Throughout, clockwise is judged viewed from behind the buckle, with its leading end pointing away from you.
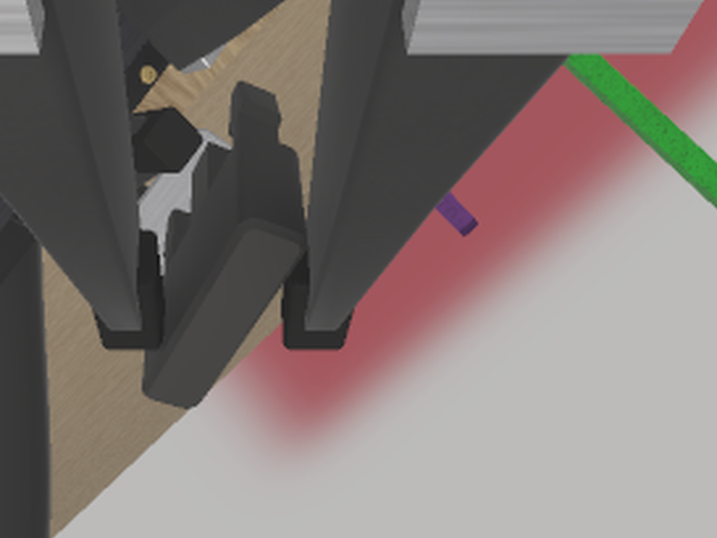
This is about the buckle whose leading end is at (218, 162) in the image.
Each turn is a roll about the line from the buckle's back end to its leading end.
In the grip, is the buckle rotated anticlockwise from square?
no
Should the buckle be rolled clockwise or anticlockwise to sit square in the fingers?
anticlockwise
